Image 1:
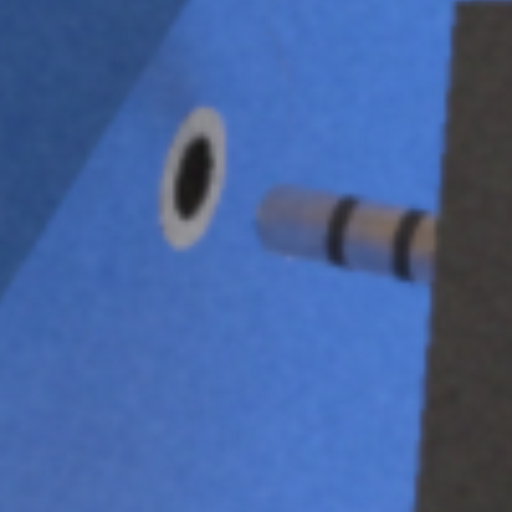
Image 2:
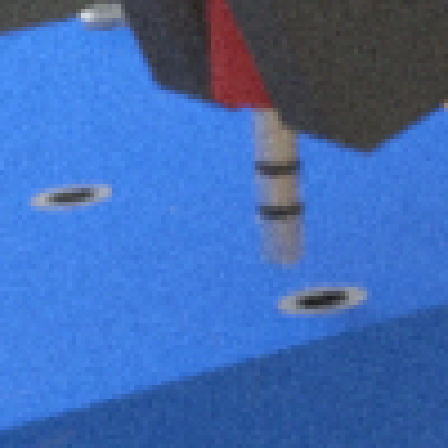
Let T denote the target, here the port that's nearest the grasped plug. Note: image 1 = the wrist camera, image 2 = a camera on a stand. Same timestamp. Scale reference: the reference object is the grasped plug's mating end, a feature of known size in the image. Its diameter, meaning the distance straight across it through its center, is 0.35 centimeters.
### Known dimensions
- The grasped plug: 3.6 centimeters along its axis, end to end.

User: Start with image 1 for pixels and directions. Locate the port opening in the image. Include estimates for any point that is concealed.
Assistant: (193, 177)
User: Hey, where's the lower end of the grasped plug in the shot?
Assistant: (266, 215)
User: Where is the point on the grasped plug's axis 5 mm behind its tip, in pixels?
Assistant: (357, 234)
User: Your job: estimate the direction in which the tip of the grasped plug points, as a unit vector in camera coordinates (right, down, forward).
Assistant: [-0.91, -0.16, 0.39]
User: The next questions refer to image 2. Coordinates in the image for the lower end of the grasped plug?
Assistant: (283, 262)
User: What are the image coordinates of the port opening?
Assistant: (322, 300)
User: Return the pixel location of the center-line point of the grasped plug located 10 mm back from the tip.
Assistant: (277, 141)
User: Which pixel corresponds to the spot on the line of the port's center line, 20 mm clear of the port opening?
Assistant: (291, 54)
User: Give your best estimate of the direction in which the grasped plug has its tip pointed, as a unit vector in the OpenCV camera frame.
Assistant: [-0.01, 0.96, 0.27]
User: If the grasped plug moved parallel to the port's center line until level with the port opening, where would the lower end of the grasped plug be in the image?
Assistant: (288, 295)
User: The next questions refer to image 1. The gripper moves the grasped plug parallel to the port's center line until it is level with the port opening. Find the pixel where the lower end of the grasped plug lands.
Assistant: (216, 205)
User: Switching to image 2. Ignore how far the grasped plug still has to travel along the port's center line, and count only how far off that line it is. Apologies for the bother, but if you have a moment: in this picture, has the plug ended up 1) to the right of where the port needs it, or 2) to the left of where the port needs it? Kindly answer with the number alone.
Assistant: 2
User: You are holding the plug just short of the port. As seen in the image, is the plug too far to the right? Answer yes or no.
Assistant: No
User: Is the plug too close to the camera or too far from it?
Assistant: Too far
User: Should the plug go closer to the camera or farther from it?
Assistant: Closer
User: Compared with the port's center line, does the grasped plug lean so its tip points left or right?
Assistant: Left
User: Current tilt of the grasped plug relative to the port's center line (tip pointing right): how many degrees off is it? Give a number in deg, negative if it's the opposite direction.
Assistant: -4
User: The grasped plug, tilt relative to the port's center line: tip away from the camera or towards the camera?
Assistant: Away
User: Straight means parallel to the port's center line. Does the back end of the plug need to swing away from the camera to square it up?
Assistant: Yes
